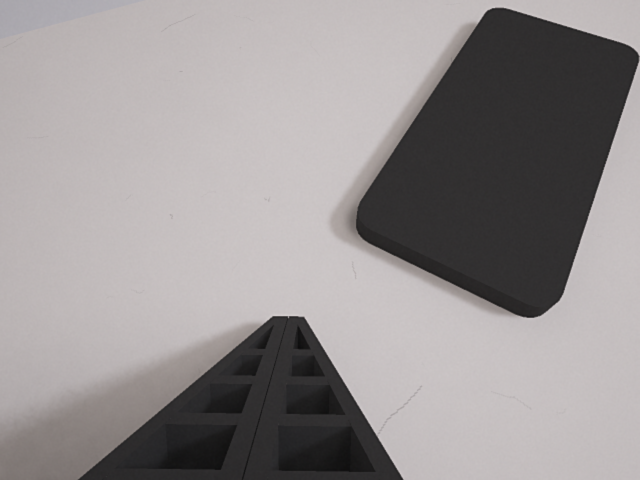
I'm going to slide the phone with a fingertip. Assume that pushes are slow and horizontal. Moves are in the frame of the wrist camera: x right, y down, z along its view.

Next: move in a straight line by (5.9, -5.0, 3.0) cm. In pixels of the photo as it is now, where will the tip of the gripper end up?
(462, 175)

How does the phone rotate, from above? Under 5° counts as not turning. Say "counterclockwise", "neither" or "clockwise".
neither

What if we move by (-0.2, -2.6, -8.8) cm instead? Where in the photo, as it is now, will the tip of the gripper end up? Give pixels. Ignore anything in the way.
(192, 252)

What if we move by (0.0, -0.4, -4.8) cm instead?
(268, 370)

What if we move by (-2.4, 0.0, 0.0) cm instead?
(204, 333)

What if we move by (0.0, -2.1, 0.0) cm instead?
(288, 260)
